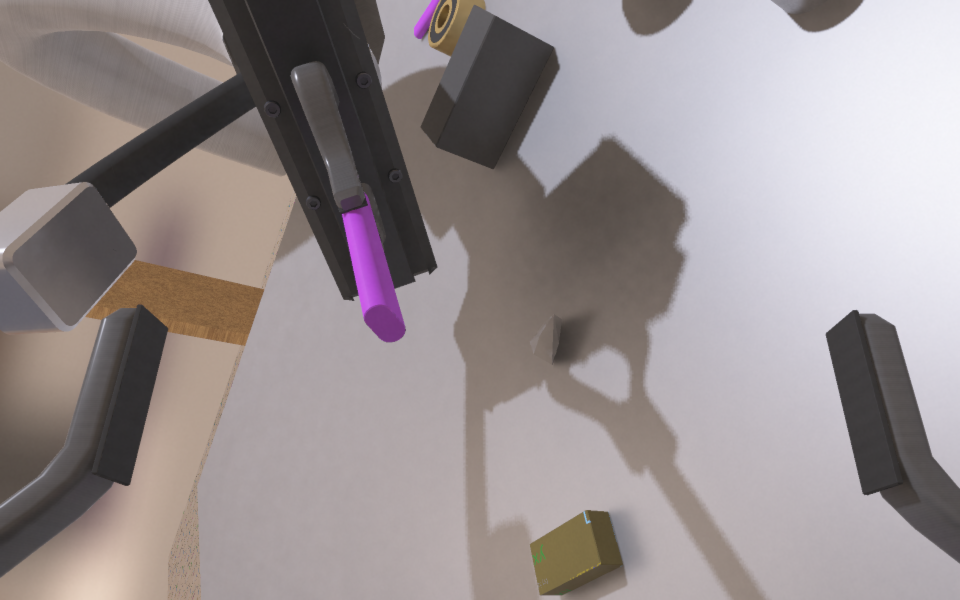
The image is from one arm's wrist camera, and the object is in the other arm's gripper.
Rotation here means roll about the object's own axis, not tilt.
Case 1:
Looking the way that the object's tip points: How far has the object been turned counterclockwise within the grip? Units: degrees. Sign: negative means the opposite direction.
-16
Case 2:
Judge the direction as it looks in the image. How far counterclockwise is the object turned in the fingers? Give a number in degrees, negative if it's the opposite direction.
16
